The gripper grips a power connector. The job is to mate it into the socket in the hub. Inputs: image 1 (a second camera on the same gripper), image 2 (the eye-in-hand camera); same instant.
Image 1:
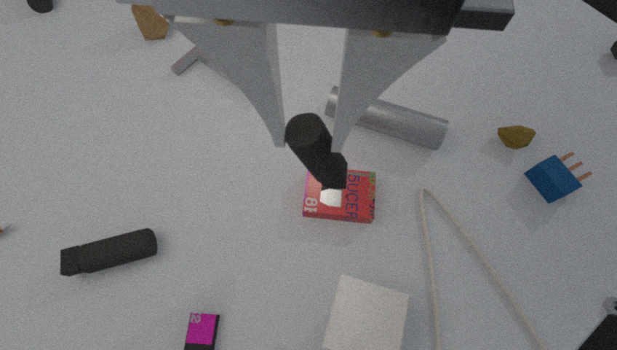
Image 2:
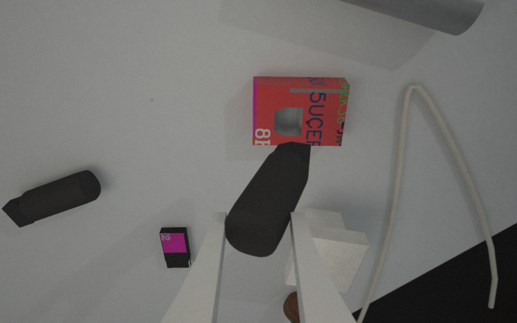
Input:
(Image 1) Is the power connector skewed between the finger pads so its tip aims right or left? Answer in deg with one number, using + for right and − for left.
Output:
20

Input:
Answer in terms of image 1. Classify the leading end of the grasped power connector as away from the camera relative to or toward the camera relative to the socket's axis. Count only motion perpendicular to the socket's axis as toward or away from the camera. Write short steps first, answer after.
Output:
Image 1: tip at (335, 176), socket at (331, 194)
Image 2: tip at (293, 157), socket at (288, 122)
Let g be the gap along the axis, d the offset away from image 1's camera, and s the offset to the right in image 1
s ≈ 0.2 mm
In image 1 it looks 9.9 mm out along the axis: 0.34 g + 0.94 d = 9.9
In image 2 it looks 14.7 mm out along the axis: 0.41 g - 0.87 d + 0.27 s = 14.7
Solving: g = 32.9 mm, d = -1.4 mm
So: toward
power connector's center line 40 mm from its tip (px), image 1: (310, 140)
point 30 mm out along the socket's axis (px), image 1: (334, 176)
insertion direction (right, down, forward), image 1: [0.00, 0.39, 0.92]
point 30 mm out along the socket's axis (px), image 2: (293, 151)
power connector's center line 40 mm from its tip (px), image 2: (261, 215)
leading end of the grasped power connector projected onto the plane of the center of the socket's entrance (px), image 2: (288, 124)
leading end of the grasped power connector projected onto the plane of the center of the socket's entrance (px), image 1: (331, 196)

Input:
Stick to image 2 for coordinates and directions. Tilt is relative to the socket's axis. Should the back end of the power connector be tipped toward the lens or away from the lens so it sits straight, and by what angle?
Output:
Away from the lens, 4°

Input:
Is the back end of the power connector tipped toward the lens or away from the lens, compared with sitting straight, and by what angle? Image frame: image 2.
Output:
Toward the lens, 4°
